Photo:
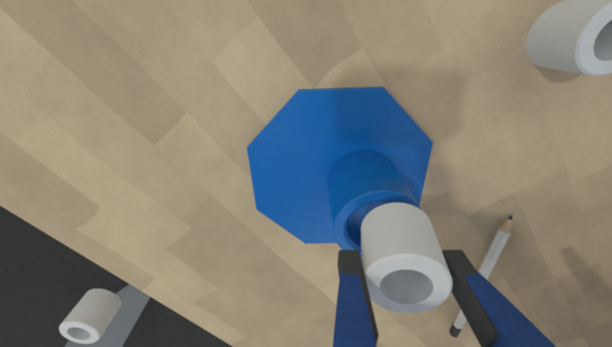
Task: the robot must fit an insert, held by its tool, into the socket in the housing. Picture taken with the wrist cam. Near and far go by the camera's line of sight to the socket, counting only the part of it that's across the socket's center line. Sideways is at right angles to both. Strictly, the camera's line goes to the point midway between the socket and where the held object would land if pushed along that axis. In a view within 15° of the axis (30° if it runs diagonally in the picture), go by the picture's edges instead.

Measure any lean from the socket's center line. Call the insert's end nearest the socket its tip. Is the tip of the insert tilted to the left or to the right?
The tip is tilted to the right.
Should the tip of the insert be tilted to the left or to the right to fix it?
The tip should be tilted to the left.
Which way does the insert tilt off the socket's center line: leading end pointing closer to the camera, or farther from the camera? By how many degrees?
4° farther
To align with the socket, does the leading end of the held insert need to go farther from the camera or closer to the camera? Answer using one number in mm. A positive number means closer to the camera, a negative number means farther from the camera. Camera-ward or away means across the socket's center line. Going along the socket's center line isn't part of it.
-5
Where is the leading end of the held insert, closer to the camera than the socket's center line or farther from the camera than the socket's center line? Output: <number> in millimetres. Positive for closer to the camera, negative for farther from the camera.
5
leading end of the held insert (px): (395, 230)
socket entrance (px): (378, 228)
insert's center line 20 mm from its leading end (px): (401, 264)
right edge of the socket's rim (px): (409, 218)
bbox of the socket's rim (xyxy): [347, 203, 409, 251]
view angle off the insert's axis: 41°
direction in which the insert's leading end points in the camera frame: [0.17, -0.48, 0.86]
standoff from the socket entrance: 10 mm
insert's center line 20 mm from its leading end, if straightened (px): (410, 265)
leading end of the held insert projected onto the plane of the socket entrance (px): (389, 216)
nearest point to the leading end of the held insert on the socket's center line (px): (383, 243)
